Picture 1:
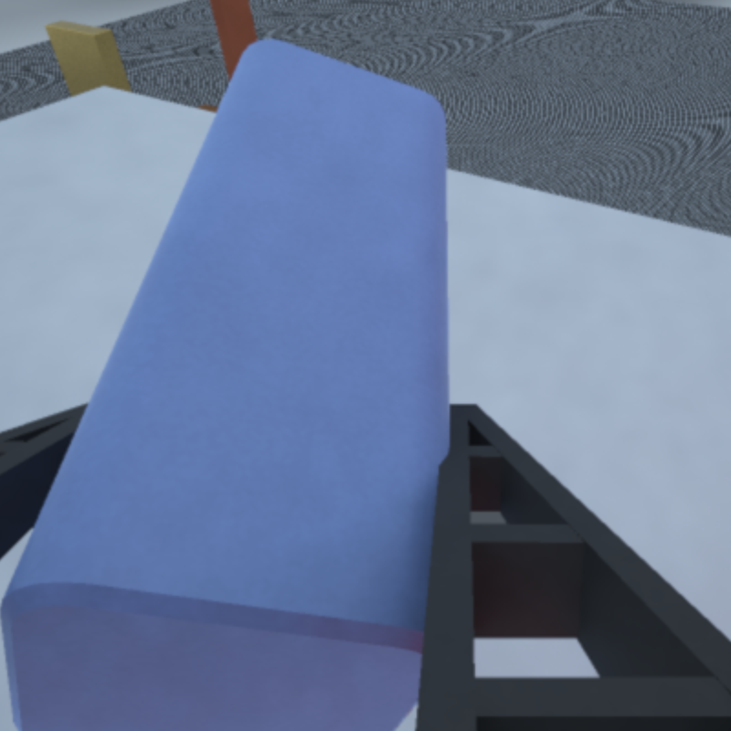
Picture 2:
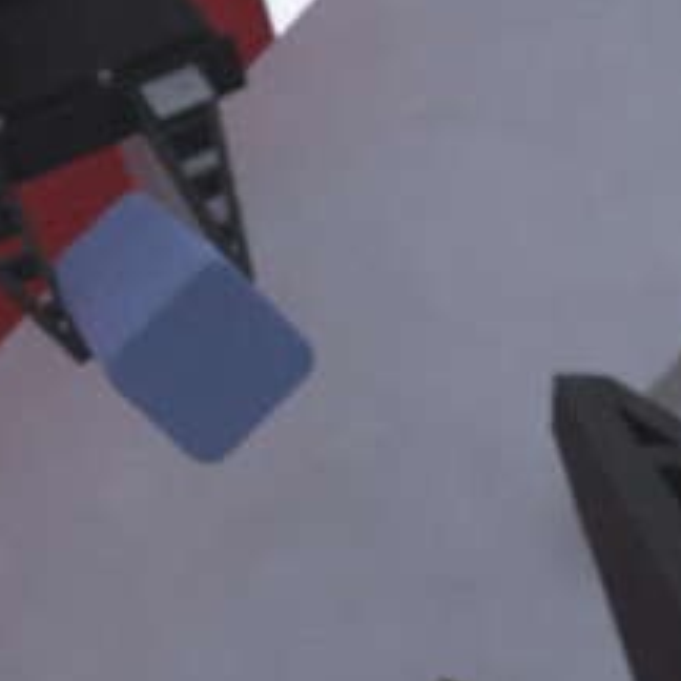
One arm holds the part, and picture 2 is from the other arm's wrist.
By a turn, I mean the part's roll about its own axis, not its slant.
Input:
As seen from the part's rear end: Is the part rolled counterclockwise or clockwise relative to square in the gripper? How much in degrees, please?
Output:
clockwise, 20°
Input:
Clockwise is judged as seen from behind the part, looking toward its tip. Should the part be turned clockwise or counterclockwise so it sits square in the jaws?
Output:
counterclockwise
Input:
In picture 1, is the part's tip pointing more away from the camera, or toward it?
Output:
away
